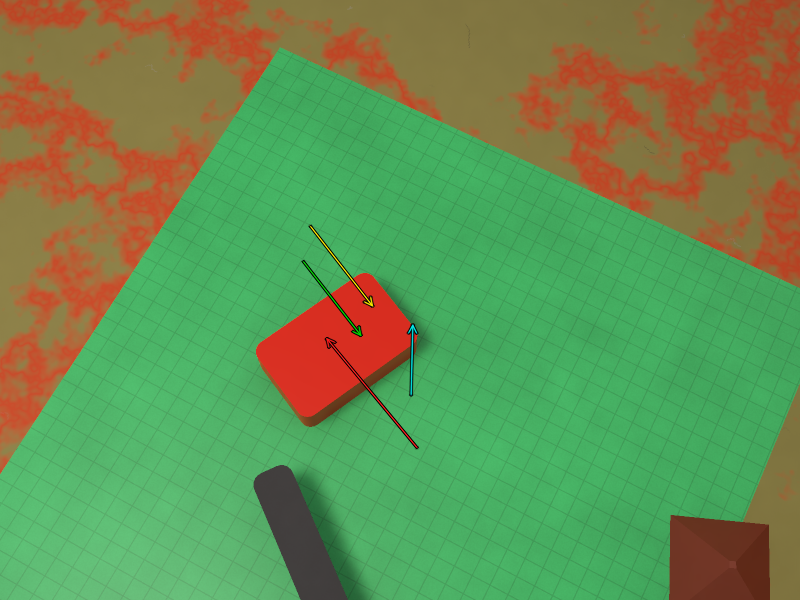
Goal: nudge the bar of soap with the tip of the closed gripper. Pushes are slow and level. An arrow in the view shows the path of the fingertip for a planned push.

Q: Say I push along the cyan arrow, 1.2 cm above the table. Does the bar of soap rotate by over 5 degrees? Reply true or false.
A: true
